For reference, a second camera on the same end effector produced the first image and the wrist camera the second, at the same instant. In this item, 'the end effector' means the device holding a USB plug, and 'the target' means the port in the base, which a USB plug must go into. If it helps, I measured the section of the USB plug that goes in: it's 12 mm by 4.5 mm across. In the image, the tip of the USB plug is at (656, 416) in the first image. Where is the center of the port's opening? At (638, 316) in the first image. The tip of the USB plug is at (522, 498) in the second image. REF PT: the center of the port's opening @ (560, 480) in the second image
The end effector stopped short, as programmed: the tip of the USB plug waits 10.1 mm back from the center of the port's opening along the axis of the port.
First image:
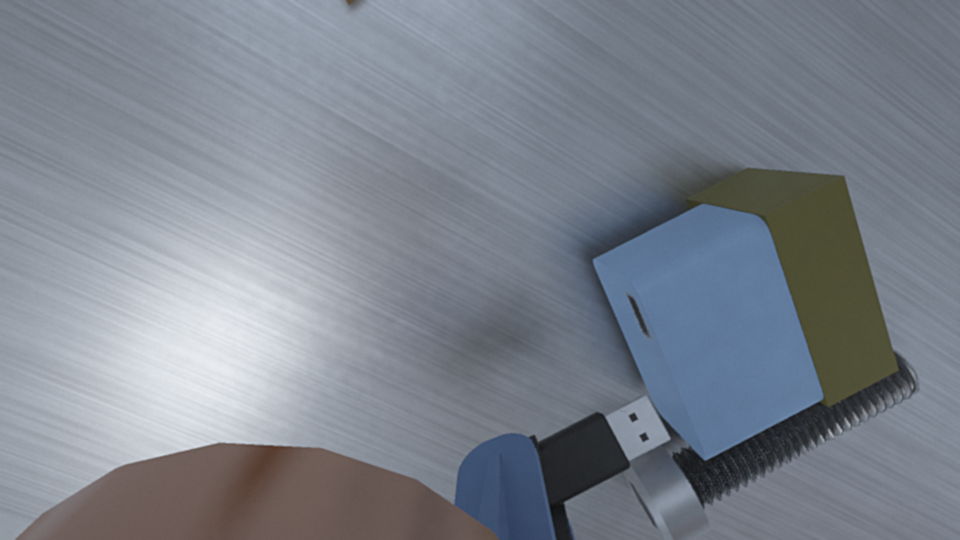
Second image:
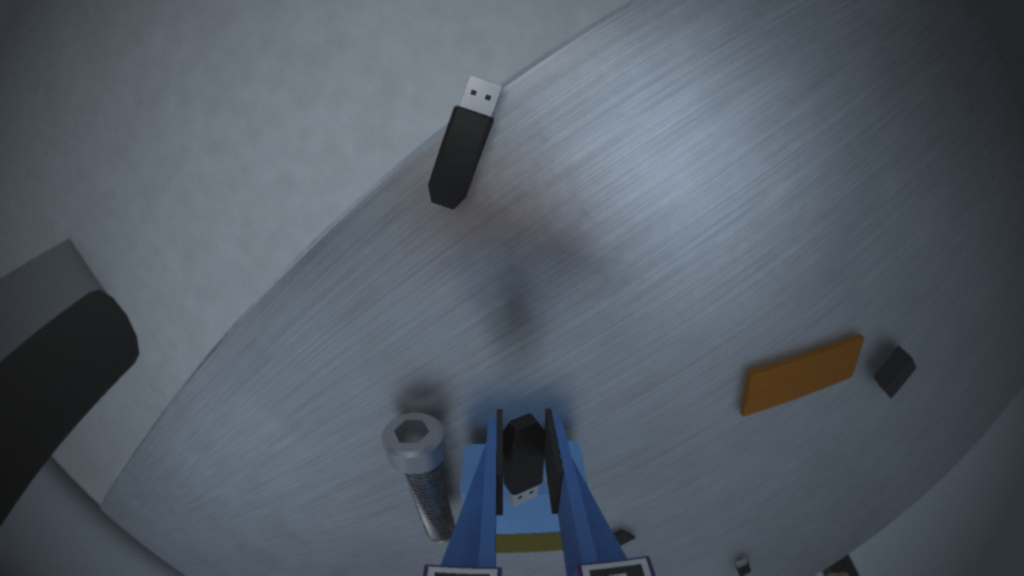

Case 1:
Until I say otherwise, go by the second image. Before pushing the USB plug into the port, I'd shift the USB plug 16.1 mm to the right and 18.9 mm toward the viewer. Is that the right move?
Not yet. That move goes the wrong way. Turn the USB plug 27° clockwise, as seen from its back end. Shift the USB plug 16.1 mm to the right and 18.9 mm away from the viewer. Then push it straight in.

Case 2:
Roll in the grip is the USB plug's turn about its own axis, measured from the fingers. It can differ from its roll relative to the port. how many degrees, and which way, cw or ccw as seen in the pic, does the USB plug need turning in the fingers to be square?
27° cw

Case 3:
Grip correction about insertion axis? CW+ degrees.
+27°

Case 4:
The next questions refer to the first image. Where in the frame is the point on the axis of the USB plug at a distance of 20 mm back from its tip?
(586, 452)

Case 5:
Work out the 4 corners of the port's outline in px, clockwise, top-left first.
(626, 293), (634, 299), (651, 338), (643, 332)

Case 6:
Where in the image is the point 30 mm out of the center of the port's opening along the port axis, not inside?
(540, 366)

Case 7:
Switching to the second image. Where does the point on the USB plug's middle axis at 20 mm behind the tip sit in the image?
(523, 470)

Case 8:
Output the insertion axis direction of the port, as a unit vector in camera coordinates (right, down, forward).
[0.03, 0.90, 0.43]

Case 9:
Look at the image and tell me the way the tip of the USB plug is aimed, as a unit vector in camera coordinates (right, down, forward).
[0.03, 0.90, 0.43]

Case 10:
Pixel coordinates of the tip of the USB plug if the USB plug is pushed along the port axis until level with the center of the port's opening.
(522, 510)

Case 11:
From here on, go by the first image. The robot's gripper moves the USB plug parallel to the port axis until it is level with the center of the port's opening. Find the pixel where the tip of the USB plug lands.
(692, 397)
